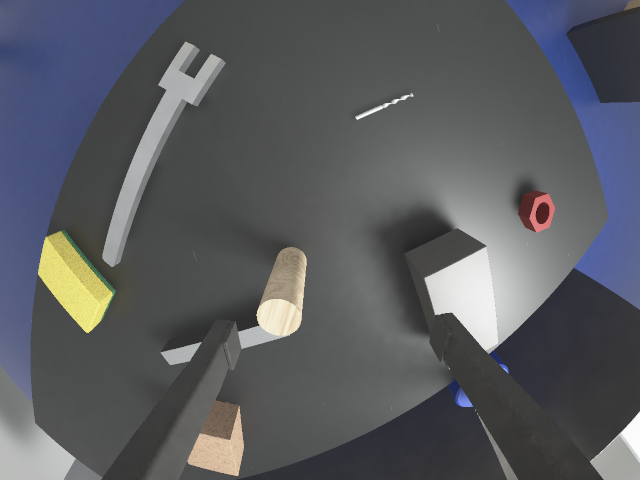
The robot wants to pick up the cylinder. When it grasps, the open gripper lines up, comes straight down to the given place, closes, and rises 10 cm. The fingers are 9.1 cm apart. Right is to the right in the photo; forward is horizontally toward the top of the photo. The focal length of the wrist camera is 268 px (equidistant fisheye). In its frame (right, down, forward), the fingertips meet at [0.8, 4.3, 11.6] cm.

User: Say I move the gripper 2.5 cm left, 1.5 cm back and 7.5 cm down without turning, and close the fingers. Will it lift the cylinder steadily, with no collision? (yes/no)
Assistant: yes
